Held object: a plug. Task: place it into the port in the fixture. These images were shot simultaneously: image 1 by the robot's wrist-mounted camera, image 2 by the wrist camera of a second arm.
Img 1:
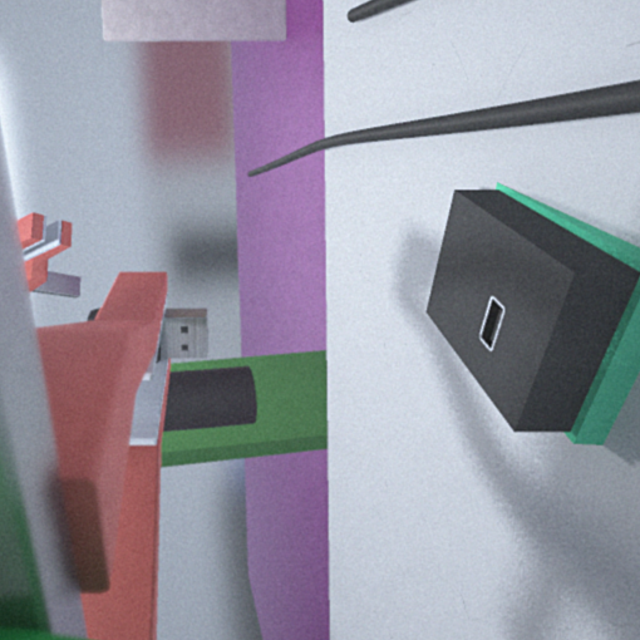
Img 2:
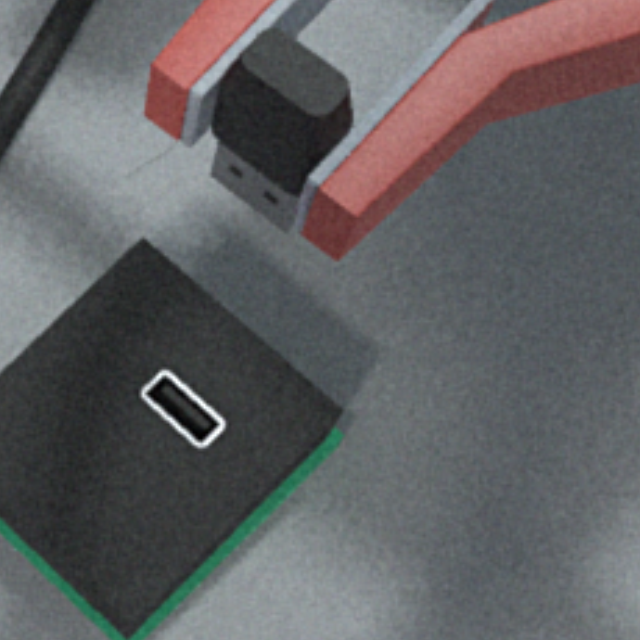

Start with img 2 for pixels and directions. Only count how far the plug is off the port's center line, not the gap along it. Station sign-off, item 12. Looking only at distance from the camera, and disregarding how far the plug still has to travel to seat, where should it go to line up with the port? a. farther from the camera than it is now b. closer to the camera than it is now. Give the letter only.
b
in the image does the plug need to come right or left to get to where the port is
left
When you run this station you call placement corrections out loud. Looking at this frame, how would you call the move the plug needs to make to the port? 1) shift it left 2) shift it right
1
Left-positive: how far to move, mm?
1.8 mm
